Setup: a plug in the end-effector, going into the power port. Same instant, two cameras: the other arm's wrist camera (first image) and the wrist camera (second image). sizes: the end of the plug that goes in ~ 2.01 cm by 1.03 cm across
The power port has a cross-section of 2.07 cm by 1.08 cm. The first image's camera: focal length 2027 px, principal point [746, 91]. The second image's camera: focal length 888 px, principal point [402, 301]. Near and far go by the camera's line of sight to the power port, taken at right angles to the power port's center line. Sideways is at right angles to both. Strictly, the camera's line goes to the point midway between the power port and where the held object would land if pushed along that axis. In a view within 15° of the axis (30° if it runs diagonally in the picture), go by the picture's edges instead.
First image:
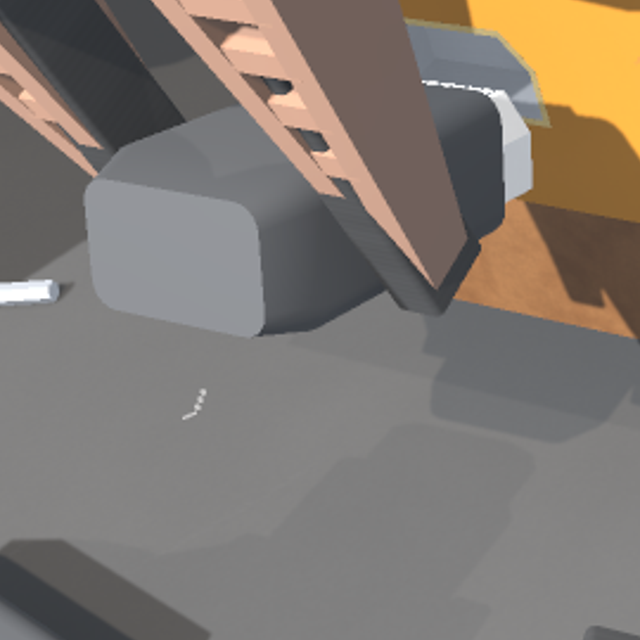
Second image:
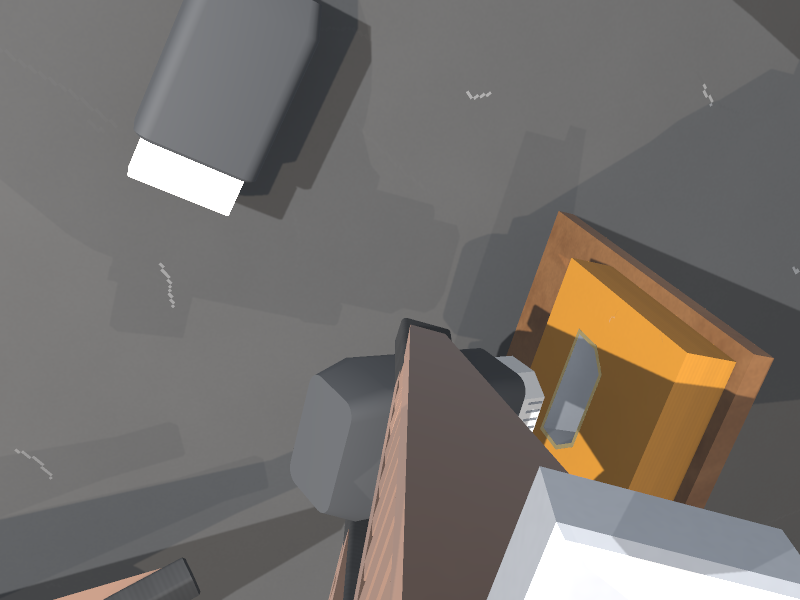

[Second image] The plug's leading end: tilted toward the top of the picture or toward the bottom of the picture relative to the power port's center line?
up
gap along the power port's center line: 9.8 mm
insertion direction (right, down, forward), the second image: [0.93, 0.17, 0.34]
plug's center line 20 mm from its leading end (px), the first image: [337, 182]
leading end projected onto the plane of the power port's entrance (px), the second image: [561, 422]
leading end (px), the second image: [515, 415]
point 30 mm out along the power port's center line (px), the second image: [427, 372]

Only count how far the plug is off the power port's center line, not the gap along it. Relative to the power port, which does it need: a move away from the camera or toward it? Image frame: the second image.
toward

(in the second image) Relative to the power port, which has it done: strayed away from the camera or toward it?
away
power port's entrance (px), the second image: [572, 395]
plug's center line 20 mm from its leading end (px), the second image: [434, 427]
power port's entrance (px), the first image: [456, 69]
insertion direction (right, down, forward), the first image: [0.45, -0.57, 0.69]
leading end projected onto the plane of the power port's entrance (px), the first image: [501, 78]
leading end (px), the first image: [452, 129]

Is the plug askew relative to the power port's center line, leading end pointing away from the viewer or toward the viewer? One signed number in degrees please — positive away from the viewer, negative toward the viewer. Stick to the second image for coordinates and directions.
18

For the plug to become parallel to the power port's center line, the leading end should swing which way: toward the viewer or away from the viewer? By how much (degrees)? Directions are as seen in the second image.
18° toward

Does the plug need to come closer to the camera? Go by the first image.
No.

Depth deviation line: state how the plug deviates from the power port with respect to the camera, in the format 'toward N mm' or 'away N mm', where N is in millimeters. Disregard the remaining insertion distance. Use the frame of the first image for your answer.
toward 4.4 mm
